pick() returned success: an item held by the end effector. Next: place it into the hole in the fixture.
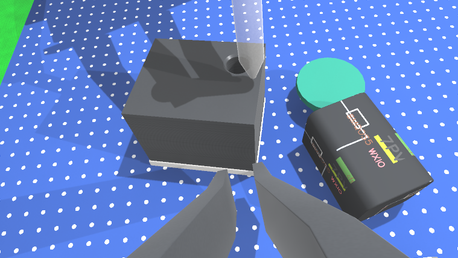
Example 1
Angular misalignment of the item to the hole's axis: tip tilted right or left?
right
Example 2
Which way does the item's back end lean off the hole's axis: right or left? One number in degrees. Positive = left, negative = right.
2
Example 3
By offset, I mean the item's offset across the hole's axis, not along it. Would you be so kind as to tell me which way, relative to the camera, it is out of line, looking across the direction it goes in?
Toward the camera
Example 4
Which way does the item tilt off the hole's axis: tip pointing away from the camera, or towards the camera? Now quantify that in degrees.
towards, 6 degrees
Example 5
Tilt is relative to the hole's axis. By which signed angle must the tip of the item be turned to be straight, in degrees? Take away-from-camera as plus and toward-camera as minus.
+6°
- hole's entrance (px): (237, 63)
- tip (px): (252, 76)
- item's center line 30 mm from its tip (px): (248, 16)
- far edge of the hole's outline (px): (237, 54)
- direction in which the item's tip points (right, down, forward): [0.10, 0.64, 0.76]
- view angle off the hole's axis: 47 degrees
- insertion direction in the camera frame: [0.06, 0.56, 0.83]
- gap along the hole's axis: 4.1 mm
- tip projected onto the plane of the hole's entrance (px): (253, 82)
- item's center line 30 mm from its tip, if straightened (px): (251, 20)
